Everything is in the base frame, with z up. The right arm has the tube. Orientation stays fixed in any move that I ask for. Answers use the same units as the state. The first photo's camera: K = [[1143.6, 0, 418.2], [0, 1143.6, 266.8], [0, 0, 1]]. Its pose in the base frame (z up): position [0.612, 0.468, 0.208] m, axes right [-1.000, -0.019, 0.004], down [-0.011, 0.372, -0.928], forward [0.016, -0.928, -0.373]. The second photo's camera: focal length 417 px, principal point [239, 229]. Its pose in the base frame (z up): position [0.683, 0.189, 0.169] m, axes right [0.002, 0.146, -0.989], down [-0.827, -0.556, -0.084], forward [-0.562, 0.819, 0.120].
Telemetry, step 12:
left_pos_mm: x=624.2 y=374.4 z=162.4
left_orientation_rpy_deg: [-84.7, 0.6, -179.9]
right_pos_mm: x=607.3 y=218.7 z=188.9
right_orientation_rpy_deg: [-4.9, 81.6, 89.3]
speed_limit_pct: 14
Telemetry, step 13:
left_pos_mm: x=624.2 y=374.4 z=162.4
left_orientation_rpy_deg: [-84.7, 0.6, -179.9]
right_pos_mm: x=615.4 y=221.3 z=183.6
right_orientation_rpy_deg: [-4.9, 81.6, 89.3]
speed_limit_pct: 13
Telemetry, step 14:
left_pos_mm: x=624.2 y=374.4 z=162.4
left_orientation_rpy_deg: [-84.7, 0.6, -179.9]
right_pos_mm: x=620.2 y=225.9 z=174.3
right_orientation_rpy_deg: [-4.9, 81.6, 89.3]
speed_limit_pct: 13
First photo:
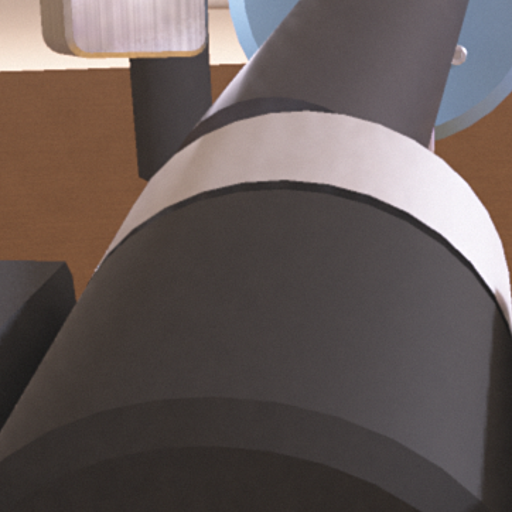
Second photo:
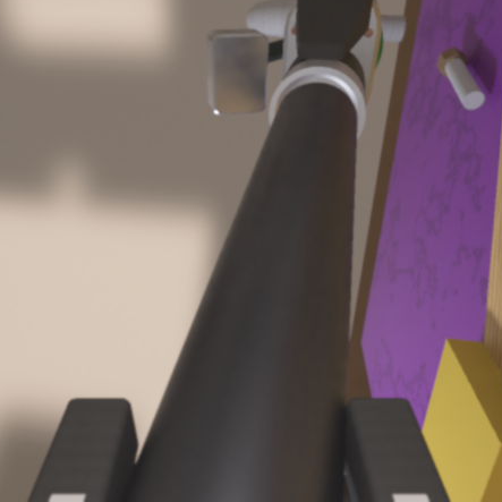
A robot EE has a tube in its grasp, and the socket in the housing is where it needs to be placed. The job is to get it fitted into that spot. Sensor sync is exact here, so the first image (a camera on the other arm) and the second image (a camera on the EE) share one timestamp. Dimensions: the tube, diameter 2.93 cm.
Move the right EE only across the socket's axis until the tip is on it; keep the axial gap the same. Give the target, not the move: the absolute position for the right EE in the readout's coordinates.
x=614.3 y=226.0 z=175.7
